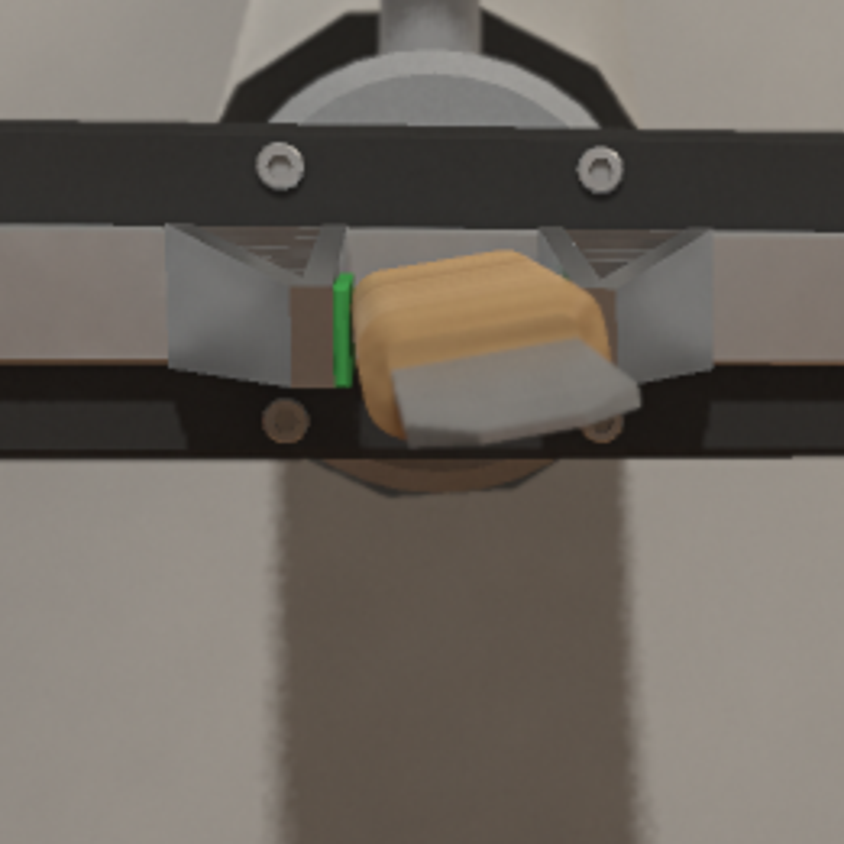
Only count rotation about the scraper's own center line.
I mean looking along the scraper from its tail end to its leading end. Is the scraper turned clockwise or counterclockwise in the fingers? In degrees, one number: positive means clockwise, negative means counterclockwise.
10.0
